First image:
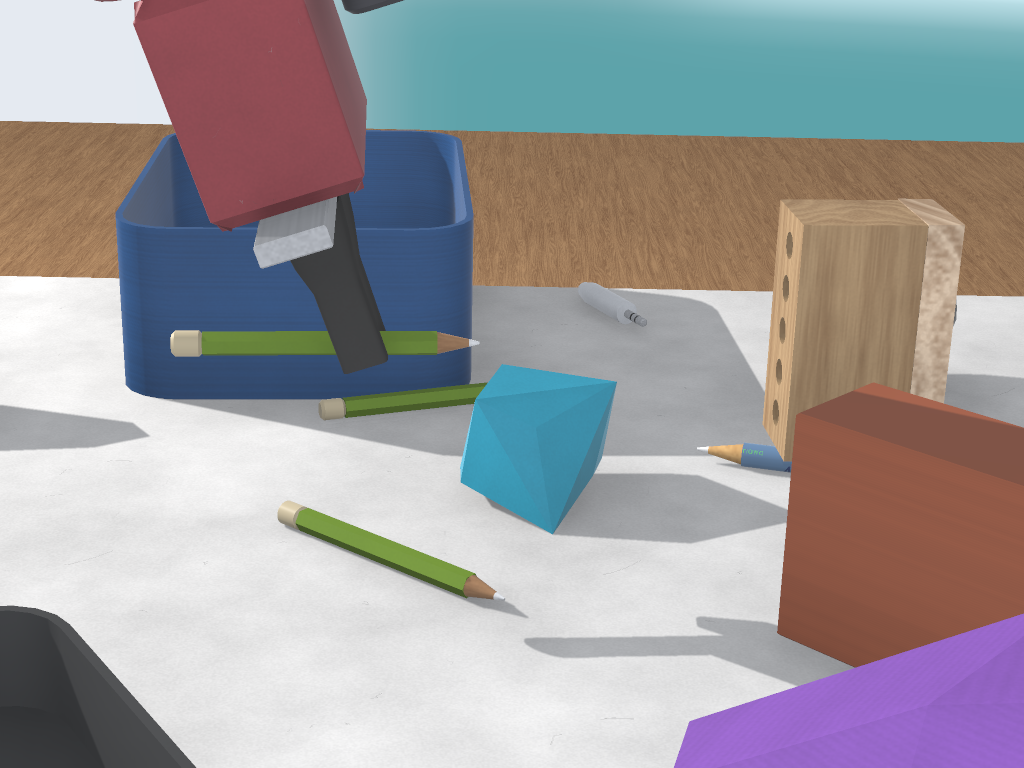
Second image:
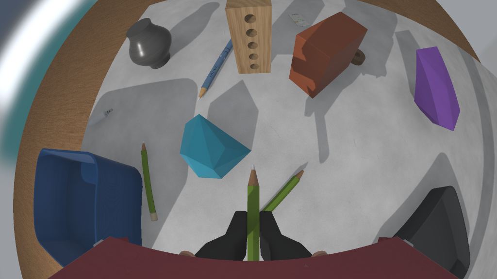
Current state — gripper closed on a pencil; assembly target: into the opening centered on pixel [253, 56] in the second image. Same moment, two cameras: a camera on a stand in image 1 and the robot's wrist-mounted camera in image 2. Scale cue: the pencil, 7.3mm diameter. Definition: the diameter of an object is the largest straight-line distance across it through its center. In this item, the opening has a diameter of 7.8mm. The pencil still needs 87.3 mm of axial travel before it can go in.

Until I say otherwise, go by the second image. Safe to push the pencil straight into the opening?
Not yet. Shift the pencil 9 mm away from the camera. Then push it straight in.
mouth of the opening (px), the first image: [779, 372]
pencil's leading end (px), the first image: [479, 342]
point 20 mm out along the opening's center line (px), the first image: [711, 372]
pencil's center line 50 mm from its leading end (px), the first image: [302, 343]
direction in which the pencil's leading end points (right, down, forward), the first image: [1.00, 0.00, 0.08]
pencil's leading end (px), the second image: [253, 164]
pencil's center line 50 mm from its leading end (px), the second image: [253, 252]
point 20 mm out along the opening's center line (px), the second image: [253, 75]
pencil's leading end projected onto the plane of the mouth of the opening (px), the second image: [253, 48]
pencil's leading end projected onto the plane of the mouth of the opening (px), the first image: [781, 342]
